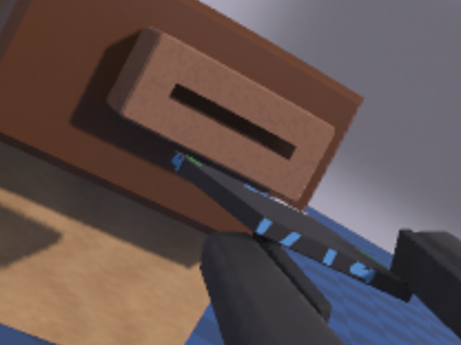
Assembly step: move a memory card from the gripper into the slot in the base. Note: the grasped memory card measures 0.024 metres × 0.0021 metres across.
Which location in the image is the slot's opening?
(235, 122)
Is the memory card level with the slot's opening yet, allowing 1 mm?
No
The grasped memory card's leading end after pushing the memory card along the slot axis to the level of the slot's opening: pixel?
(209, 166)
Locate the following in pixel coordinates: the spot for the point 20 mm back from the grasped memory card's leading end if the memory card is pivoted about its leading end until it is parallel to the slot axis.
(303, 239)
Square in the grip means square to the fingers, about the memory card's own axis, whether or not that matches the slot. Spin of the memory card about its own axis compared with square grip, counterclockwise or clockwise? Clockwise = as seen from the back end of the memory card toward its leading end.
Clockwise
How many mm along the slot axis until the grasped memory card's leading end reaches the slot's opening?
10.9 mm
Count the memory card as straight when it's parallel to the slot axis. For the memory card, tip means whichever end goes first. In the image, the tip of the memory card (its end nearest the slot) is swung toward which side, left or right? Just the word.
right
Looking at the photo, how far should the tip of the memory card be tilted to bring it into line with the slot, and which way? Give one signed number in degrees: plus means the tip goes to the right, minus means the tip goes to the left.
-3.1°
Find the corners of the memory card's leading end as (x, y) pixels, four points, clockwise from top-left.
(173, 149), (304, 212), (298, 224), (166, 162)
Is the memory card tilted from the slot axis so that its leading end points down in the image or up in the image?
Down
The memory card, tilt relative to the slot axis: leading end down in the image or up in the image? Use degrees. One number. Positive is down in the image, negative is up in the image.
3.7
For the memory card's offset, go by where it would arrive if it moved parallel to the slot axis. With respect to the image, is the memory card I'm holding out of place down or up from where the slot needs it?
down
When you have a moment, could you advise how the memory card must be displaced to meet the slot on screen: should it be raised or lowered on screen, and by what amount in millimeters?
Raised, 6.9 mm
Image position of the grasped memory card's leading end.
(238, 188)
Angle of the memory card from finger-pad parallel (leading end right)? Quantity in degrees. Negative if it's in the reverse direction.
-2.3
